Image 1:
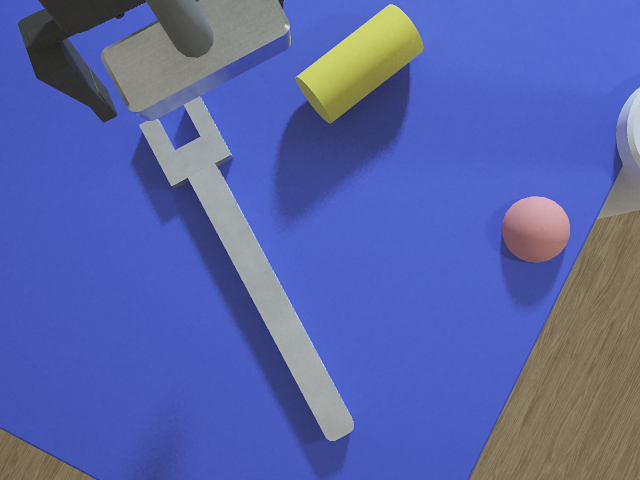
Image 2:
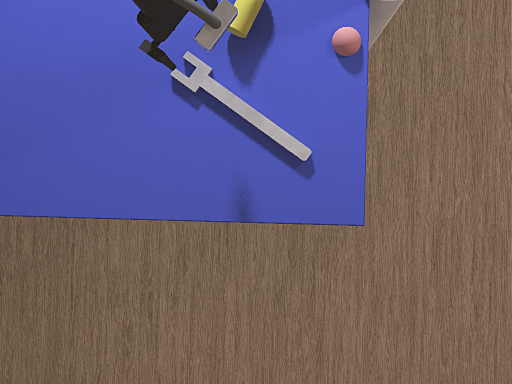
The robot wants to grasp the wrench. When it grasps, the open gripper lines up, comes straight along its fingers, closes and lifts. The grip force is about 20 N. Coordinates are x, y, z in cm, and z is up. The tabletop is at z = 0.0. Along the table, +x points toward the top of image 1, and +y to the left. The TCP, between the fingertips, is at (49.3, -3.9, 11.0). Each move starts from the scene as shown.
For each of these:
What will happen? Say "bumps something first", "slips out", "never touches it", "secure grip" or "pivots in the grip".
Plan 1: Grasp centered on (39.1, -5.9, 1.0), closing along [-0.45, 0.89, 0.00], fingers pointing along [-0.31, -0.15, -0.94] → secure grip
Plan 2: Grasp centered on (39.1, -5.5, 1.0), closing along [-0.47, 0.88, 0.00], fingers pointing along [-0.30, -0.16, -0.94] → secure grip
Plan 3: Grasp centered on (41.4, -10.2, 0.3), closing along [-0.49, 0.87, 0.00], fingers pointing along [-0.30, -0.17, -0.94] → bumps something first
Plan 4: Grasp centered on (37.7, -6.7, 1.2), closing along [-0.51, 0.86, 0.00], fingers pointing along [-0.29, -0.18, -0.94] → secure grip
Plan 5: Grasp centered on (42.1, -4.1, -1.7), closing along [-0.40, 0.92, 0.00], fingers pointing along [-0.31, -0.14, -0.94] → bumps something first
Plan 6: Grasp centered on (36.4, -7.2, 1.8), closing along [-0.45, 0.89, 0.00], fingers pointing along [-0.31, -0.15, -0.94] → never touches it
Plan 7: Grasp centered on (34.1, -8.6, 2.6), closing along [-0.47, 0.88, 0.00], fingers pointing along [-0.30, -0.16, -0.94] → never touches it
